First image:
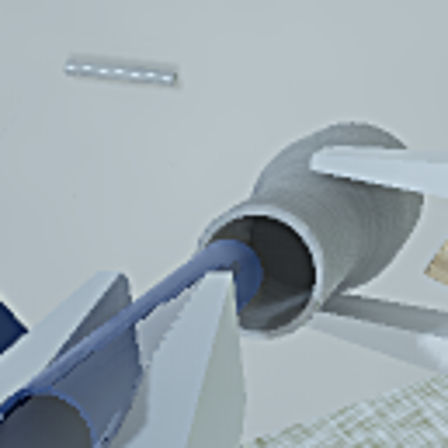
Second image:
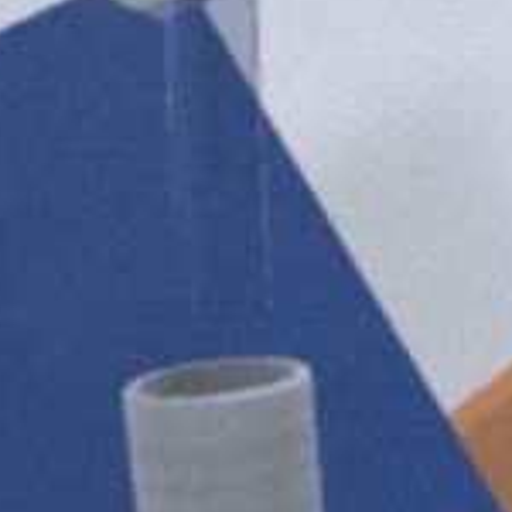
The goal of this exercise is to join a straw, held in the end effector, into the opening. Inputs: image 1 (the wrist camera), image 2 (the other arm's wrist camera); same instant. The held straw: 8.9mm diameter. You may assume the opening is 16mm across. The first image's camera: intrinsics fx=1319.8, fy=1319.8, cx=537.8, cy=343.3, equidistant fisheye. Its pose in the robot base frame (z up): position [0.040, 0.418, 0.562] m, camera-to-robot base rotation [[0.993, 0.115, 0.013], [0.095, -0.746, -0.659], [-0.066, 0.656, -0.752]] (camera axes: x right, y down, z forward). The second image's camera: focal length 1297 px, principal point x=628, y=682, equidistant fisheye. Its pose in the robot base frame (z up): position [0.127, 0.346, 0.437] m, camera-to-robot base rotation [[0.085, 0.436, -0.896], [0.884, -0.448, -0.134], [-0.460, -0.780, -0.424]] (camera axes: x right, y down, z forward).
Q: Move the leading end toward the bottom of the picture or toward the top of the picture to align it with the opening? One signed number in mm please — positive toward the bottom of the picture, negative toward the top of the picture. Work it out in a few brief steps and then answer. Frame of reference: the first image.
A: Leading end at x=228, y=273, opening at x=257, y=273
Gap along the axis ≈ 6.3 mm
Pushed straight in, it lands at x=239, y=264
Its miss has a component of 9.3 px toward the top of the picture
Scale that way ≈ 7.37 px/mm
Offset = 9.3 / 7.37 = 1.3 mm
=> 1.3

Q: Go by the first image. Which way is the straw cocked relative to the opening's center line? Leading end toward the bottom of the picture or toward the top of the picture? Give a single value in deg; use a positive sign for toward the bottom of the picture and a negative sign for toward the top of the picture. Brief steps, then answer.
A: Leading end at x=228, y=273
50 mm back along its center line: x=125, y=367
If it were straight, that would be at x=101, y=373
The difference has a component of 6.5 px toward the top of the picture
At about 10.45 px/mm, that's 6.5 / 10.45 = 0.6 mm
Its back end leans asin(0.6 / 50) = 1° that way, so its leading end points toward the bottom of the picture
=> 1

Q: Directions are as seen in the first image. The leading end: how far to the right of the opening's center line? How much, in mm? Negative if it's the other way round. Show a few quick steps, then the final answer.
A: Leading end at x=228, y=273, opening at x=257, y=273
Gap along the axis ≈ 6.3 mm
Pushed straight in, it lands at x=239, y=264
Its miss has a component of 17.2 px to the left
Scale that way ≈ 7.23 px/mm
Offset = 17.2 / 7.23 = 2.4 mm
=> -2.4

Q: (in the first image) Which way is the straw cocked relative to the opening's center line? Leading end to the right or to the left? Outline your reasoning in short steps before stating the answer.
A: Leading end at x=228, y=273
50 mm back along its center line: x=125, y=367
If it were straight, that would be at x=101, y=373
The difference has a component of 24.6 px to the right
At about 10.0 px/mm, that's 24.6 / 10.0 = 2.5 mm
Its back end leans asin(2.5 / 50) = 3° that way, so its leading end points to the left
=> Left
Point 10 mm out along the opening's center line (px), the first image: x=240, y=288
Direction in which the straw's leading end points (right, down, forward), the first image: [-0.03, -0.23, 0.97]
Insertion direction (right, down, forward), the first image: [0.01, -0.24, 0.97]
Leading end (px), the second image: x=226, y=309
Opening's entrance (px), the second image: x=216, y=377
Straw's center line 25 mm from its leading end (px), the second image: x=213, y=55
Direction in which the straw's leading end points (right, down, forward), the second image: [-0.02, 0.88, 0.48]
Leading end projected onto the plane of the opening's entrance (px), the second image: x=231, y=371

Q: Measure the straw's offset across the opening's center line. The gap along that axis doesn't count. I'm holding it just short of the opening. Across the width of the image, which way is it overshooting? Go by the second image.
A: To the right.
